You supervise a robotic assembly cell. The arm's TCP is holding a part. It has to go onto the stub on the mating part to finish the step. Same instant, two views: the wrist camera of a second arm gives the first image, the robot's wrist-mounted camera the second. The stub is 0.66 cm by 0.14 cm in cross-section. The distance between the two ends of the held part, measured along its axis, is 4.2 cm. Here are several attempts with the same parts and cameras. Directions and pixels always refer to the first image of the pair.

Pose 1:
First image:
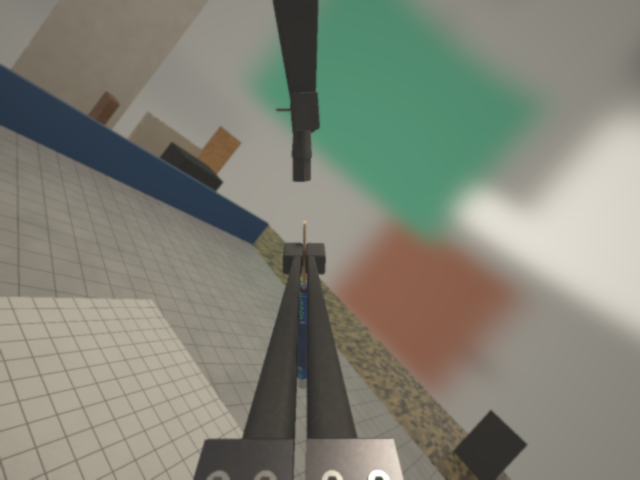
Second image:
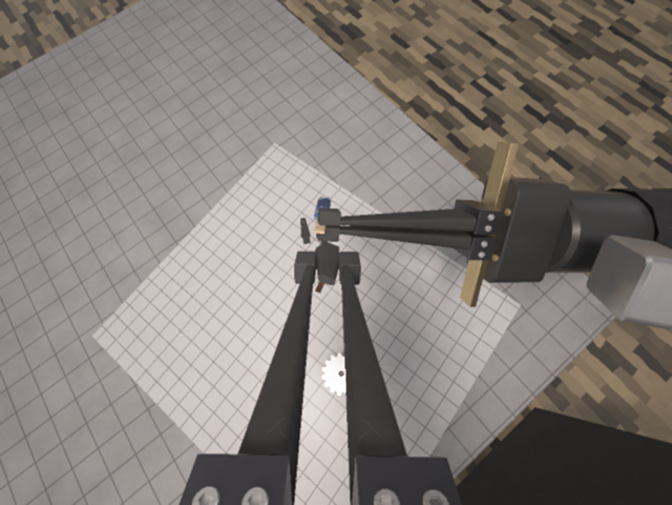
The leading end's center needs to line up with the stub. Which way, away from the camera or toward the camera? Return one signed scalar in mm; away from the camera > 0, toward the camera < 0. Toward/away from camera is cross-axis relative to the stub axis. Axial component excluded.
7
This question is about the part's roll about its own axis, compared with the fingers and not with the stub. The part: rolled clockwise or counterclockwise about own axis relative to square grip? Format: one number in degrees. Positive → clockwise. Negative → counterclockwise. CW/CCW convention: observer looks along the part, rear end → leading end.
21.6
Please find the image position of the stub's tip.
(304, 222)
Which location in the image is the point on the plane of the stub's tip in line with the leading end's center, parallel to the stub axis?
(301, 224)
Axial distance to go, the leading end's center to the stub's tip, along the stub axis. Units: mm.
21 mm

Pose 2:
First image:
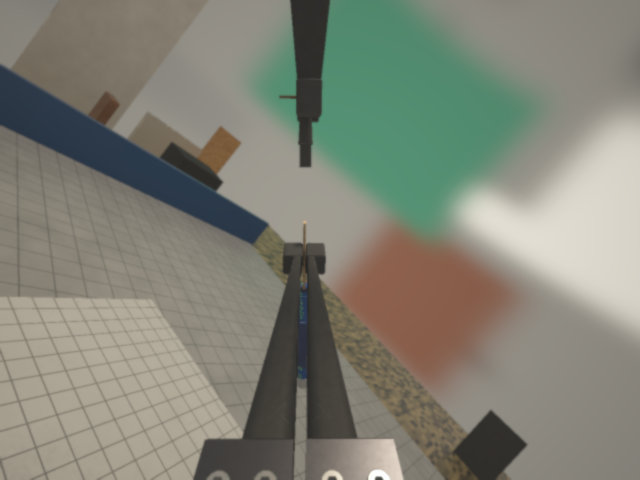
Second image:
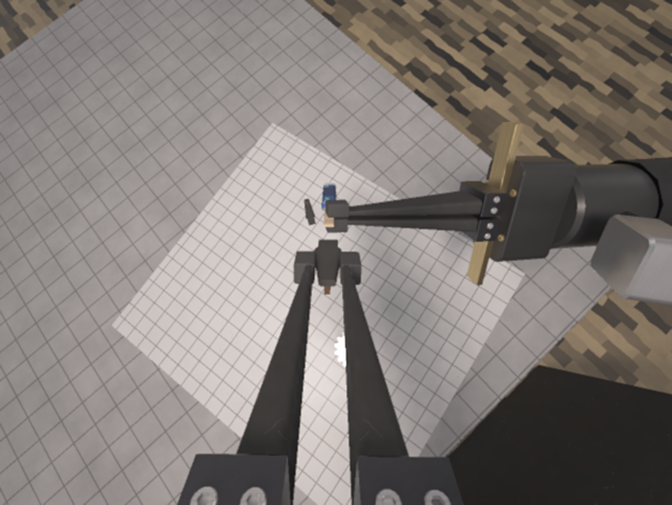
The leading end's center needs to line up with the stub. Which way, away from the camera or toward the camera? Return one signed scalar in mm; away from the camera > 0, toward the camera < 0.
0
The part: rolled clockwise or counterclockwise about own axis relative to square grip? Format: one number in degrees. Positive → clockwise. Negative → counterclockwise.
0.0
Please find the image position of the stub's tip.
(304, 222)
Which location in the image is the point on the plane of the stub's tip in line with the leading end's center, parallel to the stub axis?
(304, 222)
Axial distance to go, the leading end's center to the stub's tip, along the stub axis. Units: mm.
28 mm

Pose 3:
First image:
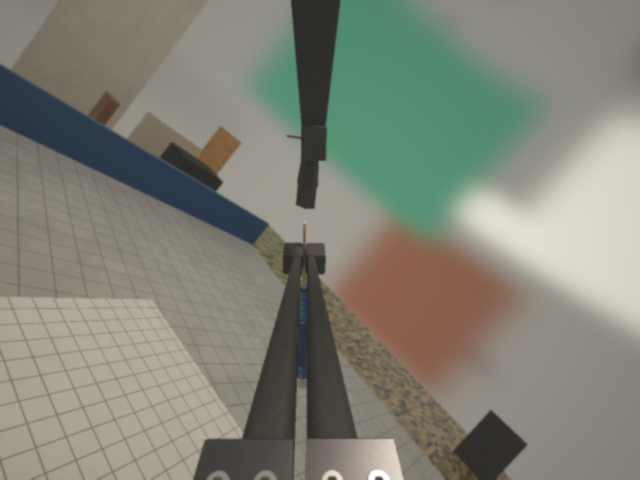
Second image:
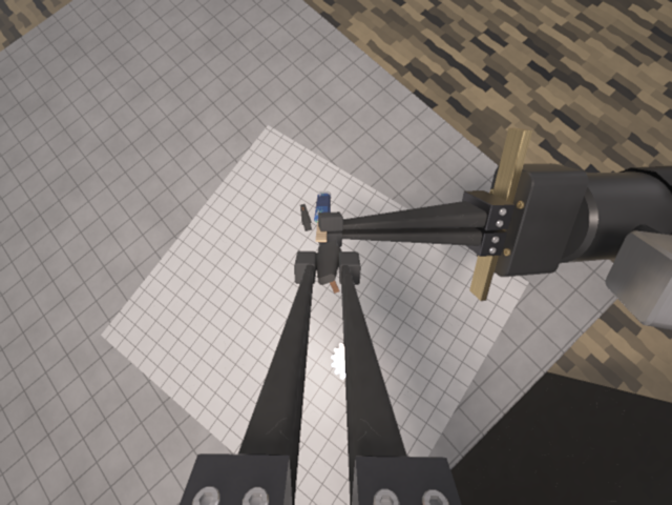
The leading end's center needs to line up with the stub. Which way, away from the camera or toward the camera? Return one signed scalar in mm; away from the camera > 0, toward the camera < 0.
5
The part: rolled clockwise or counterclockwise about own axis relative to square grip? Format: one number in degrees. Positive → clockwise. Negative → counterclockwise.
-23.5
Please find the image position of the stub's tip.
(304, 222)
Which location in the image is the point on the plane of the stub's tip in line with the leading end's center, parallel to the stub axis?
(304, 224)
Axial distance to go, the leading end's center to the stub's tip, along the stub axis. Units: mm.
9 mm

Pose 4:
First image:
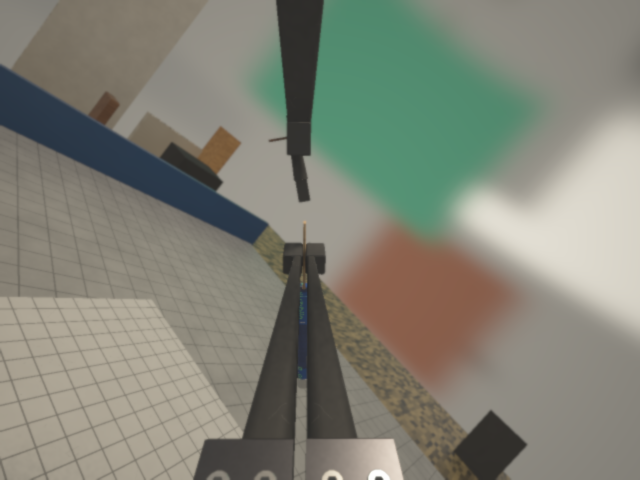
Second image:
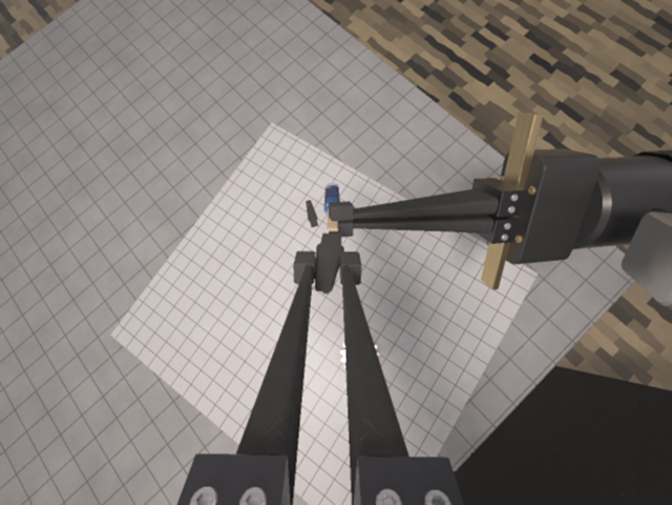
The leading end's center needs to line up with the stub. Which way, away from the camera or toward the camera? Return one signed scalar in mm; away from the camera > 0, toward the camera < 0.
0
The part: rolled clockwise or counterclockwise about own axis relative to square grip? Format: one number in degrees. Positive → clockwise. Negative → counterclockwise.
-0.3
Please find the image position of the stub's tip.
(304, 222)
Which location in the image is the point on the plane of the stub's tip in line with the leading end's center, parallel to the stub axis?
(304, 222)
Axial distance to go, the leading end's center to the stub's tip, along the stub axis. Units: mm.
11 mm

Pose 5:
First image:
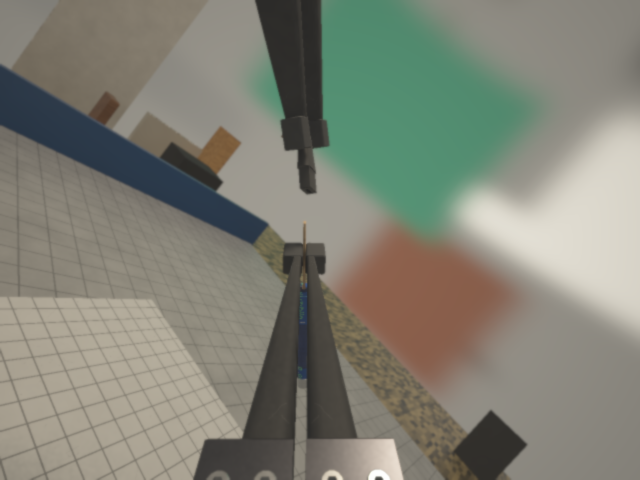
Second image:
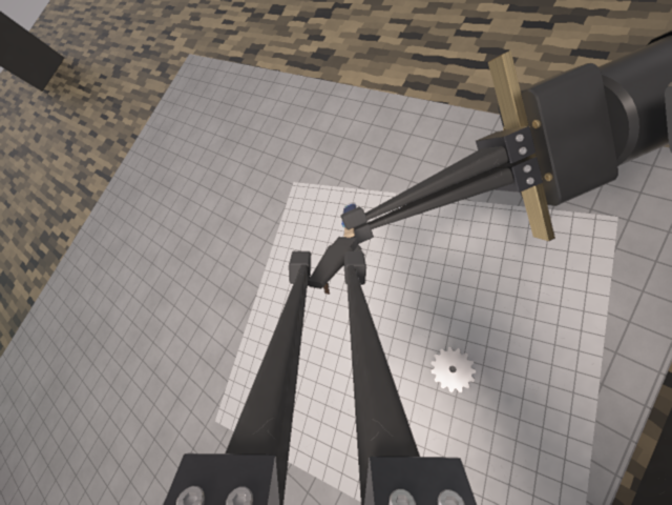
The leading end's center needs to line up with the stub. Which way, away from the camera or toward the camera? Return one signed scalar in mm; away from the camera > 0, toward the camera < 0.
0
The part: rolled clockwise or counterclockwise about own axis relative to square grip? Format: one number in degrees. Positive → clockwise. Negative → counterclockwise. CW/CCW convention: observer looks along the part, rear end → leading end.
-9.5
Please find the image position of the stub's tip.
(304, 222)
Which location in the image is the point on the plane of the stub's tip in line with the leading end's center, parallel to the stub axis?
(308, 222)
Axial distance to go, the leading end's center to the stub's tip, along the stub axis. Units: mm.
16 mm

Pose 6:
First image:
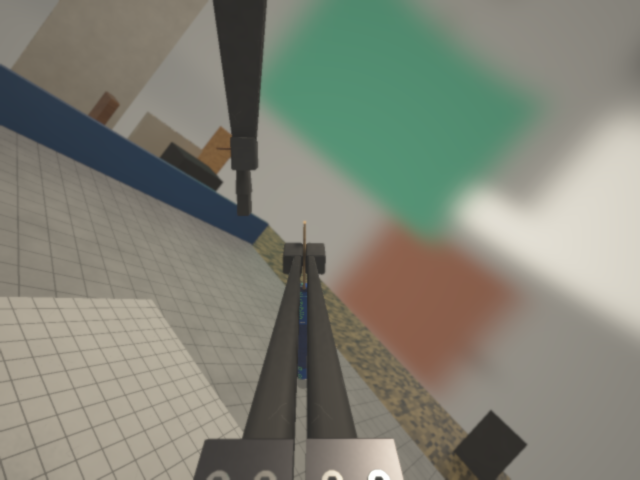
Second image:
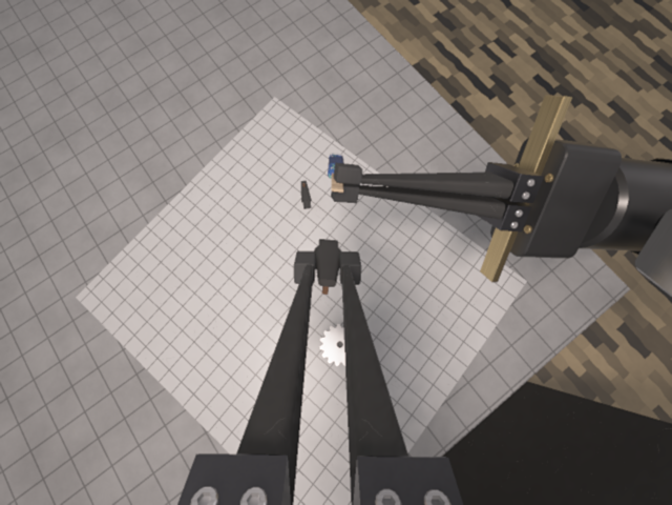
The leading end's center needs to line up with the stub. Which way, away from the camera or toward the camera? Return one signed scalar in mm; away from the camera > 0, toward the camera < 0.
-4
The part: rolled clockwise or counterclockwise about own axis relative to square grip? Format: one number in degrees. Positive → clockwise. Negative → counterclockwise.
5.3
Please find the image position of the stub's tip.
(304, 222)
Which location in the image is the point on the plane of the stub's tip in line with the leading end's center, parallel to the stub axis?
(245, 221)
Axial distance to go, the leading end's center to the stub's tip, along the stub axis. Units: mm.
4 mm
